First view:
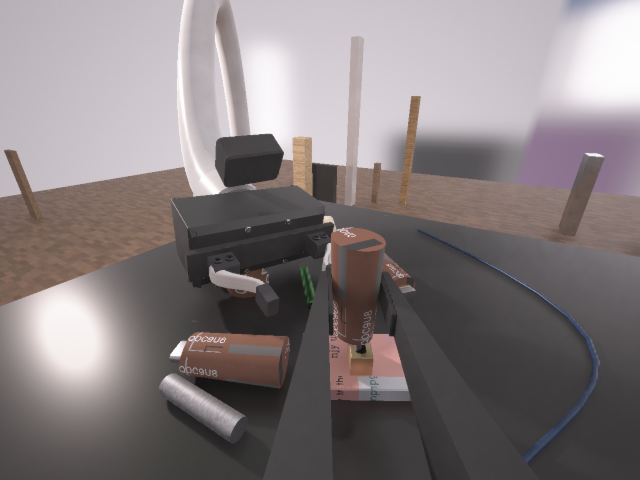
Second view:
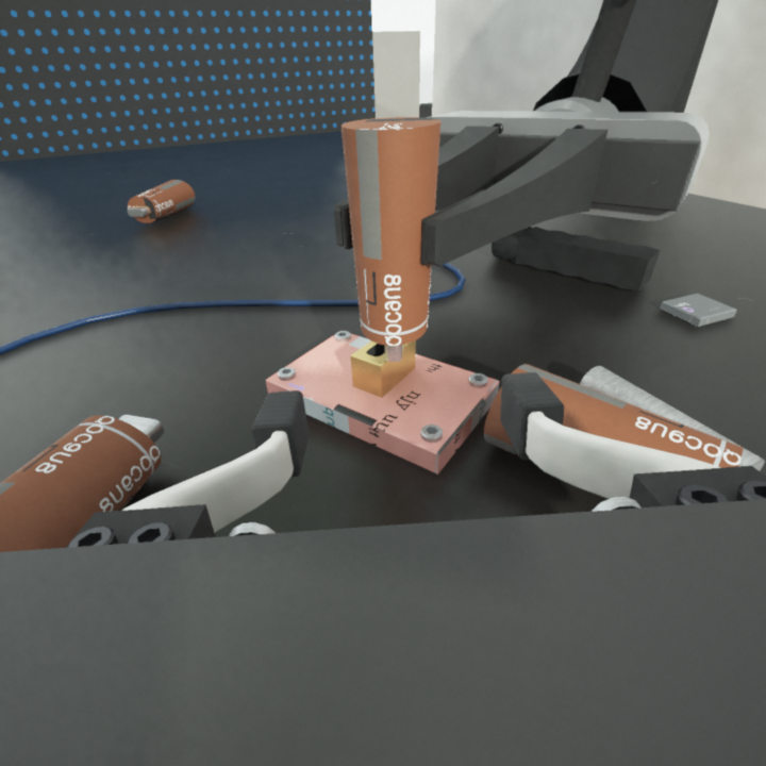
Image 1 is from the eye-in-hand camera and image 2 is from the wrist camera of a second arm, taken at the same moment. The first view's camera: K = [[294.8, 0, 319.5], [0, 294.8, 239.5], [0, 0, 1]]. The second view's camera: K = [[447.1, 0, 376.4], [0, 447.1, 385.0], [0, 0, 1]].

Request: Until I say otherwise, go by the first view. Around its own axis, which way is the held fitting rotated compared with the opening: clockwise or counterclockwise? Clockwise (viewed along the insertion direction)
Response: Counterclockwise

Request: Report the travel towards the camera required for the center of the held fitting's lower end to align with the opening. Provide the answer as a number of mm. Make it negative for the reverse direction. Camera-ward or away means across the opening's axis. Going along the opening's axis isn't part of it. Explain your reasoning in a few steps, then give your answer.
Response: The first view: tip at (351, 342), opening at (360, 343)
The second view: tip at (394, 350), opening at (383, 345)
Let g be the gap along the axis, d the offset away from the first view's camera, and s the offset to the right in the first view
s ≈ -5.0 mm
In the first view it looks 0.2 mm out along the axis: 0.74 g + 0.68 d + 0.01 s = 0.2
In the second view it looks -1.7 mm out along the axis: 0.87 g - 0.36 d + 0.35 s = -1.7
Solving: g = 0.1 mm, d = 0.2 mm
Answer: 0.2

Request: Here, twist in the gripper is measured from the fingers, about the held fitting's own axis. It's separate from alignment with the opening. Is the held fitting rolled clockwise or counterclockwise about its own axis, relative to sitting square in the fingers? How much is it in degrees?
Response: Counterclockwise, 29°

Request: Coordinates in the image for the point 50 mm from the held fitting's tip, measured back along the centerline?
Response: (355, 264)

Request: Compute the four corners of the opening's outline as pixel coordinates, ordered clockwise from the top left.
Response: (353, 334), (363, 334), (367, 353), (356, 353)

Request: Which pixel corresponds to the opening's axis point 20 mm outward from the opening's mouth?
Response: (362, 314)

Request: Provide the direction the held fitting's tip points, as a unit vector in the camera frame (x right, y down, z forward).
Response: [0.00, 0.92, 0.40]

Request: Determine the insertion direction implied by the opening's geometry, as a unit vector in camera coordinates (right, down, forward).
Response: [0.00, 0.92, 0.40]

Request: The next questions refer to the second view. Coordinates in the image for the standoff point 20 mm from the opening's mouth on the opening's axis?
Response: (382, 289)

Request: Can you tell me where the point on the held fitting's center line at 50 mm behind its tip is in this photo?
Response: (392, 185)

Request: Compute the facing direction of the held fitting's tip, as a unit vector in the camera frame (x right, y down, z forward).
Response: [0.04, 0.82, 0.58]

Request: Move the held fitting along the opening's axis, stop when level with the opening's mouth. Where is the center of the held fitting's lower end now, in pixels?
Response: (394, 350)

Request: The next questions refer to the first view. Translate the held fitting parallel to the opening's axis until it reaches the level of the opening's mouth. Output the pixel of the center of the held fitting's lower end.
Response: (351, 342)
